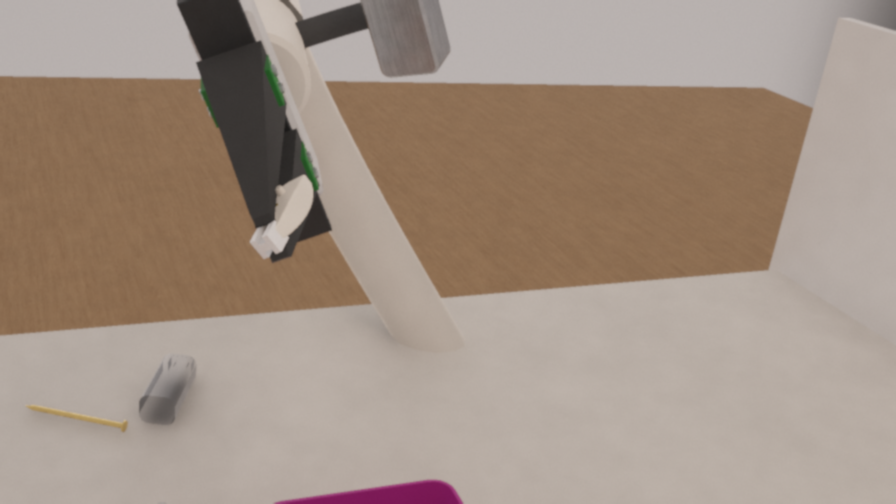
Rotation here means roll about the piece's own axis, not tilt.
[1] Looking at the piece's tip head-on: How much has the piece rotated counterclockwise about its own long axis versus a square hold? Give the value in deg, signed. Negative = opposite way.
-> 17

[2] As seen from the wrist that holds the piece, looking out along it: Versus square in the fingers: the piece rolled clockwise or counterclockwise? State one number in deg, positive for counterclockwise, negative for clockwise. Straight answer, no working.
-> -17

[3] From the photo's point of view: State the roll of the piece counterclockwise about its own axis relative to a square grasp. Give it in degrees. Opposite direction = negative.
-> 17

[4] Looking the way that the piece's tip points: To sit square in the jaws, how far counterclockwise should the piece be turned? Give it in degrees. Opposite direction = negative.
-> 17
